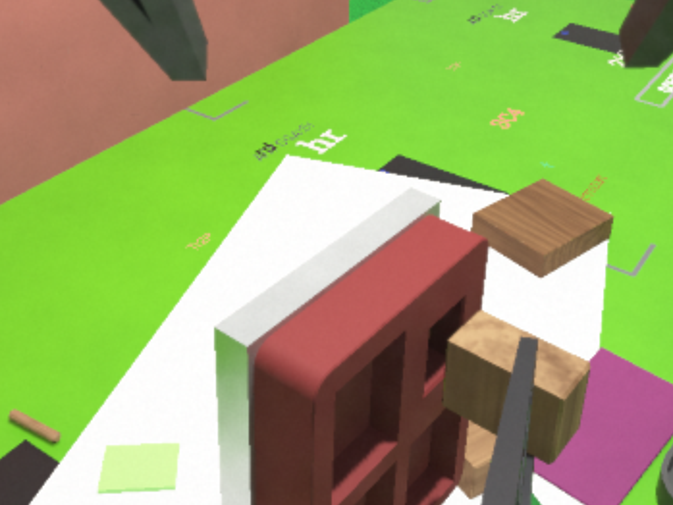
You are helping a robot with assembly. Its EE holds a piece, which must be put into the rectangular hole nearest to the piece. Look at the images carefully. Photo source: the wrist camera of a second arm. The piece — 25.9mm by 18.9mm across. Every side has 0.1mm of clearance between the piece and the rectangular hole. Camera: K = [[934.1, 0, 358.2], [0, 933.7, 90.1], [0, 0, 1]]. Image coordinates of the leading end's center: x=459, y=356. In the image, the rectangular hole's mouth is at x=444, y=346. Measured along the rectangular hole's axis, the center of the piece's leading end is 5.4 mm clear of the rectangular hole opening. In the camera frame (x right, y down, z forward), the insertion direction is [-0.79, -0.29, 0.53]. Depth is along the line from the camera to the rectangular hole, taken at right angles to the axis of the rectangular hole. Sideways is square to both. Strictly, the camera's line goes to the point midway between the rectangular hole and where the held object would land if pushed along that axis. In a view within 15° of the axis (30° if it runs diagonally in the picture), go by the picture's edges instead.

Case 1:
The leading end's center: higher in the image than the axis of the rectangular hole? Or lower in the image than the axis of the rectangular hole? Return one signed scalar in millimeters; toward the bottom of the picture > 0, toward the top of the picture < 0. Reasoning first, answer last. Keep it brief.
Leading end at x=459, y=356, rectangular hole at x=444, y=346
Gap along the axis ≈ 5.4 mm
Pushed straight in, it lands at x=444, y=348
Its miss has a component of 2.0 px toward the bottom of the picture
Scale that way ≈ 3.22 px/mm
Offset = 2.0 / 3.22 = 0.6 mm
=> 0.6
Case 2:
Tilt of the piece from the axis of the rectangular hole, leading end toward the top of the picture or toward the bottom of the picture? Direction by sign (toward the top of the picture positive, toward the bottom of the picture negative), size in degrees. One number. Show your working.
Leading end at x=459, y=356
30 mm back along its center line: x=545, y=400
If it were straight, that would be at x=545, y=400
The difference has a component of 0.0 px toward the bottom of the picture
At about 3.44 px/mm, that's 0.0 / 3.44 = 0.0 mm
Its tail end leans asin(0.0 / 30) = 0° that way
=> 0
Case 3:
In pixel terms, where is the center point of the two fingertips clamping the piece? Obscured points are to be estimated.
x=528, y=385
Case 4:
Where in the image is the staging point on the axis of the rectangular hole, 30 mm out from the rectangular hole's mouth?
x=529, y=390
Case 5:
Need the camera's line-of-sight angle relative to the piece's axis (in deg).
69°
